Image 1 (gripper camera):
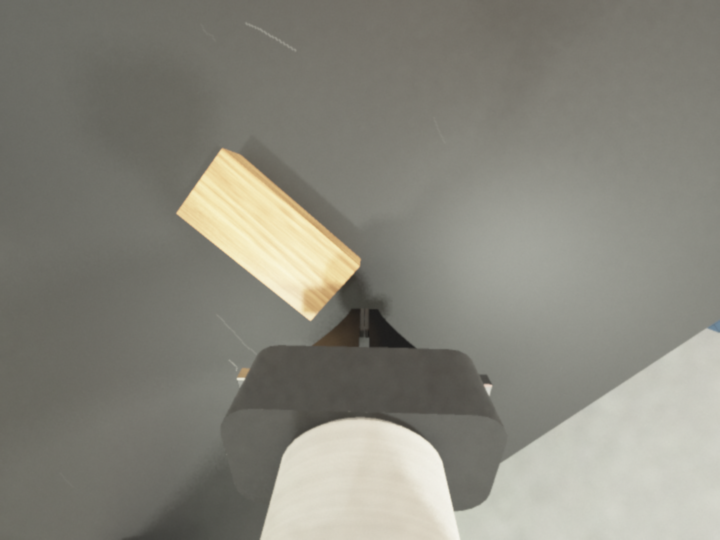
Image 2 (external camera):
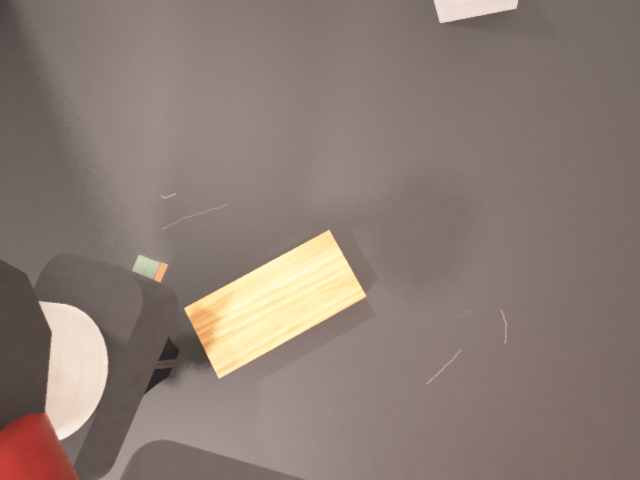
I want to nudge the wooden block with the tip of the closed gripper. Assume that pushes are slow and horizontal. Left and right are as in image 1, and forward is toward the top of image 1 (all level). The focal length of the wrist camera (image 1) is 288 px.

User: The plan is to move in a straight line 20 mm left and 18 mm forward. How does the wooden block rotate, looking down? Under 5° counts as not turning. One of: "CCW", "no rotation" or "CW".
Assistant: no rotation

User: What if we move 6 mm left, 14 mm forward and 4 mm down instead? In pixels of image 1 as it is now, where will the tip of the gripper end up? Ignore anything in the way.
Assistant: [354, 284]

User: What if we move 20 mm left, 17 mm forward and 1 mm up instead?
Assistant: [327, 281]
